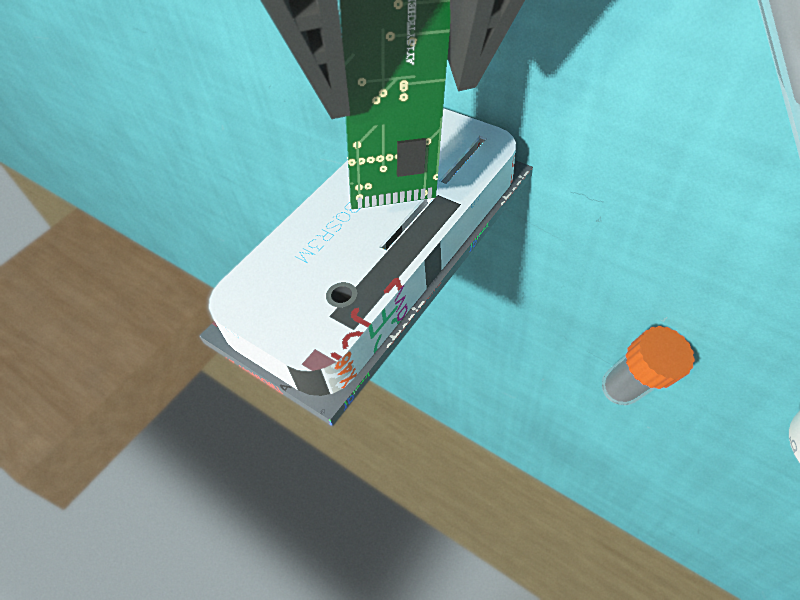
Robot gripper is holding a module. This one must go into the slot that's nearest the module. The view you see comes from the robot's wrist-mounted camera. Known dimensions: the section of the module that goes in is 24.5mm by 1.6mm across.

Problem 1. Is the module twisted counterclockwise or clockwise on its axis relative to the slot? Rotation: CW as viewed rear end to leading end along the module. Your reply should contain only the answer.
clockwise

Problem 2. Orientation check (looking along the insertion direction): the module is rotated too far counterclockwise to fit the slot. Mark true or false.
False

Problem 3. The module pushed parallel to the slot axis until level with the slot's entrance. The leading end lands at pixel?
[397, 232]

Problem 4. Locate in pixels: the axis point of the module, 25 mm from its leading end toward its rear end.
[394, 124]

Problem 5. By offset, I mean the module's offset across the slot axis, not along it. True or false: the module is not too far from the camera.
True

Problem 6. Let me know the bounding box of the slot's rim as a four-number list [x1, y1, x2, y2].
[381, 195, 432, 248]

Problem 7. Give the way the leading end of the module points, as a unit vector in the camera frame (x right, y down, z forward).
[-0.02, 0.66, 0.75]

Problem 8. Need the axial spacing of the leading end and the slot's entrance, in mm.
12

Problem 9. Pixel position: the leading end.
[393, 202]

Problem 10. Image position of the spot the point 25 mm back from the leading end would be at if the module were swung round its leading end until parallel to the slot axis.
[384, 128]

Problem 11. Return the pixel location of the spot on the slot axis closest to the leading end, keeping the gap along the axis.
[404, 191]

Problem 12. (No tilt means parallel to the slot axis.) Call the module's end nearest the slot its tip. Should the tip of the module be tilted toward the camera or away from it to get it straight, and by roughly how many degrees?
Away from the camera, 4°

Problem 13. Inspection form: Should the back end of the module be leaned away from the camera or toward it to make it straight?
The back end should be leaned 4° toward the camera.

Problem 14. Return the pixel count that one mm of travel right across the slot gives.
3.3

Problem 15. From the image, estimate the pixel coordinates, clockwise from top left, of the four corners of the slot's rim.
[427, 195], [432, 197], [386, 248], [381, 246]

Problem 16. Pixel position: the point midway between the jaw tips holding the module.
[398, 82]
